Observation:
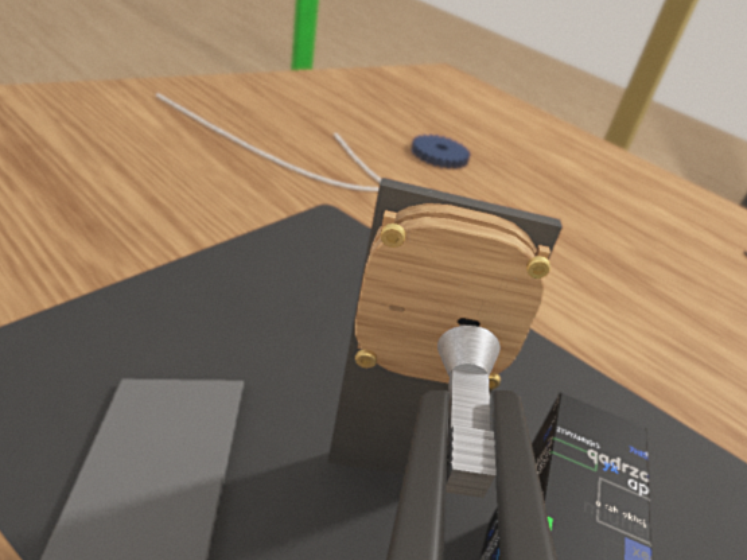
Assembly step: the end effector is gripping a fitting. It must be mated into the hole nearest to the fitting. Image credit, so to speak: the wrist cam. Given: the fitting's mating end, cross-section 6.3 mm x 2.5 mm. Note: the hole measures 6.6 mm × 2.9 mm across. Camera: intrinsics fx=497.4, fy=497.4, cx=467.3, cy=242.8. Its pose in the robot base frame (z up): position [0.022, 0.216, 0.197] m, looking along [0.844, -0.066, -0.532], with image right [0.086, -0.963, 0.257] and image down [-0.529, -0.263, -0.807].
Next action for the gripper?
It's lined up and straight, so slide it straight in.
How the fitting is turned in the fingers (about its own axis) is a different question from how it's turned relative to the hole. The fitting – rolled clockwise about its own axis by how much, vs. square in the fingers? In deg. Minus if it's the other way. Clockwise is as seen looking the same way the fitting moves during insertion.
15
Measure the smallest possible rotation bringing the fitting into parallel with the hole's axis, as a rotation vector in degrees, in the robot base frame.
[0, 0, 0]
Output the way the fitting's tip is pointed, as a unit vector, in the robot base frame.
[1.00, 0.09, 0.00]
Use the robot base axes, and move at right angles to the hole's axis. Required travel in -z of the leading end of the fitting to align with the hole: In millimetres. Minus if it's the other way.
0
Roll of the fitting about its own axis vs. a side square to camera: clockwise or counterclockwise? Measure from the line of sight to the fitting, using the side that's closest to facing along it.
Clockwise
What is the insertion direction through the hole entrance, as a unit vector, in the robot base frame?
[1.00, 0.09, 0.00]
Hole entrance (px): (468, 322)
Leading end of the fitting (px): (468, 329)
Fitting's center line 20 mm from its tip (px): (468, 383)
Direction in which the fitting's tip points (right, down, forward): [0.00, -0.55, 0.84]
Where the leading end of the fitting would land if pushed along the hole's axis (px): (468, 323)
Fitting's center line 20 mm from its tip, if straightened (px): (468, 383)
